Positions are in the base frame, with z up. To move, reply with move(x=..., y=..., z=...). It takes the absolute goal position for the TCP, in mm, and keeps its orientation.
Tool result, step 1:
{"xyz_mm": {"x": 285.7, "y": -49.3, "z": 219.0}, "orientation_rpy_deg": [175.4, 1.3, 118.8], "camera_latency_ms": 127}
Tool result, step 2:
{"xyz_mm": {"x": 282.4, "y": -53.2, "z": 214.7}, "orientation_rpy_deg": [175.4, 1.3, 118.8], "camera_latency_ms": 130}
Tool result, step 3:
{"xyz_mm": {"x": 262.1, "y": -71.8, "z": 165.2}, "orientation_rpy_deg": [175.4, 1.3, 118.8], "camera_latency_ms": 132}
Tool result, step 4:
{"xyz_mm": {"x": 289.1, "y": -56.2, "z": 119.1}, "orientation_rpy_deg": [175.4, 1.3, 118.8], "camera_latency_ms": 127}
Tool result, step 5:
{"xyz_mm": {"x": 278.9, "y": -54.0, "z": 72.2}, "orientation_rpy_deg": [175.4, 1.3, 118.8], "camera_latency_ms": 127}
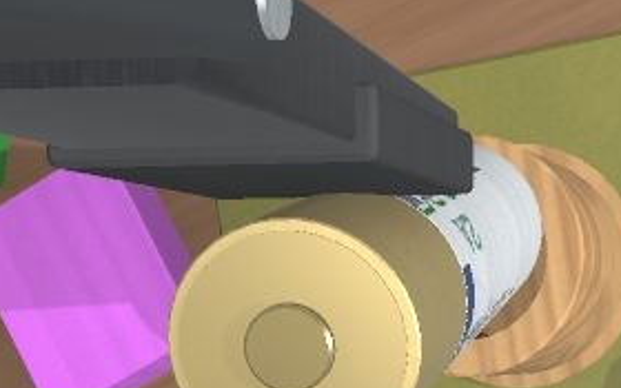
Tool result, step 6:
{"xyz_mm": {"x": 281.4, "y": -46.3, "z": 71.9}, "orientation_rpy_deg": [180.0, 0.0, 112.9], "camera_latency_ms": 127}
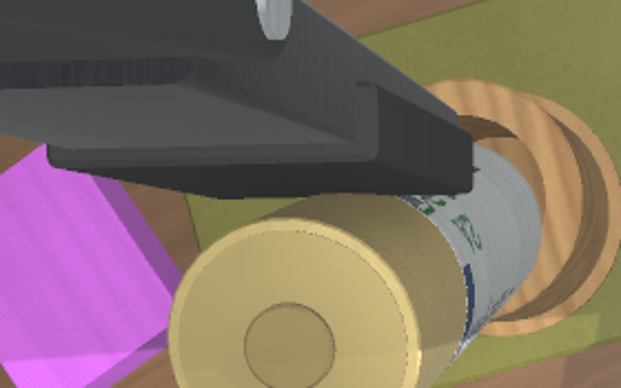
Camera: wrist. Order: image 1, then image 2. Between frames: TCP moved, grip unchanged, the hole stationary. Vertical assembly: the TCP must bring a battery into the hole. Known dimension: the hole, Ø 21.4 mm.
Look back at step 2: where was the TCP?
{"x": 282.4, "y": -53.2, "z": 214.7}
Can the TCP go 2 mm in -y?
move(x=281.4, y=-48.3, z=71.9)
